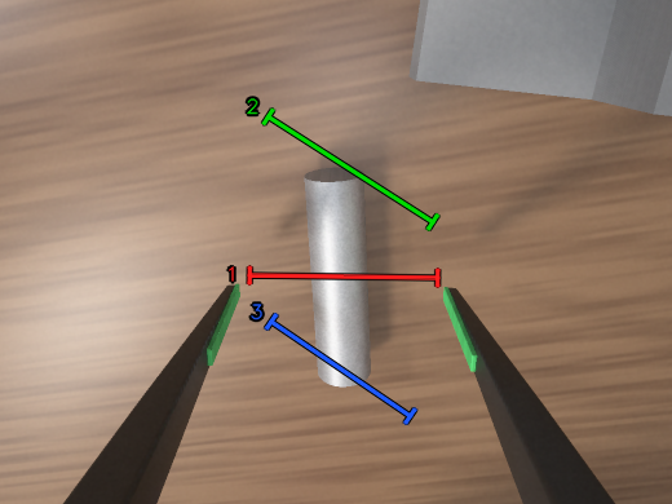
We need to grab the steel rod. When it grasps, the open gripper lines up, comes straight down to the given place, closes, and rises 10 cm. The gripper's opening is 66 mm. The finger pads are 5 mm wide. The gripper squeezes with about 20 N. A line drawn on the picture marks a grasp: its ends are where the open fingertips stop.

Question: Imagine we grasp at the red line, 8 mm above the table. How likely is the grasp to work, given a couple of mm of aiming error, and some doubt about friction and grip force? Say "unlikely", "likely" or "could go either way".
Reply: likely
